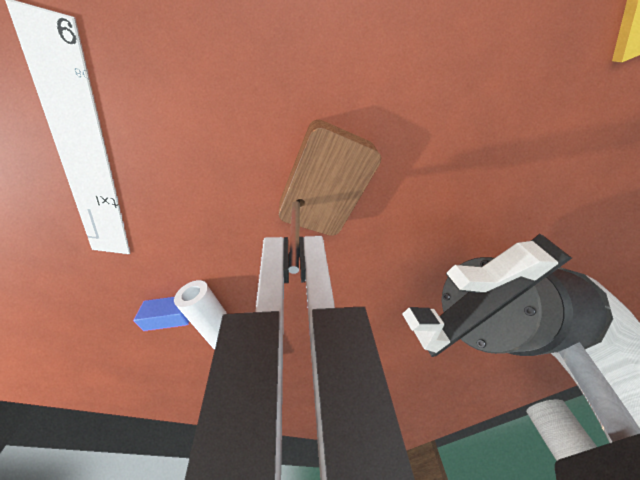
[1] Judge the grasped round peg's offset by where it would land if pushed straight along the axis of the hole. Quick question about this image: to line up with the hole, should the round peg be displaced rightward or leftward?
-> It should be displaced rightward.
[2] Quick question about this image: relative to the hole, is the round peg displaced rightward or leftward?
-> It's displaced leftward.
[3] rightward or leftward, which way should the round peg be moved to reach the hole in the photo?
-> rightward
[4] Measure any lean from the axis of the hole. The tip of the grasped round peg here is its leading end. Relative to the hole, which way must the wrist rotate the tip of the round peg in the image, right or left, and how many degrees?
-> Left, 2 degrees
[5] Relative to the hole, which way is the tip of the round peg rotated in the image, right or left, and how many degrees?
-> Right, 2 degrees
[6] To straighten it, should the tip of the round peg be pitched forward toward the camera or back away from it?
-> The tip should be pitched back away from the camera.
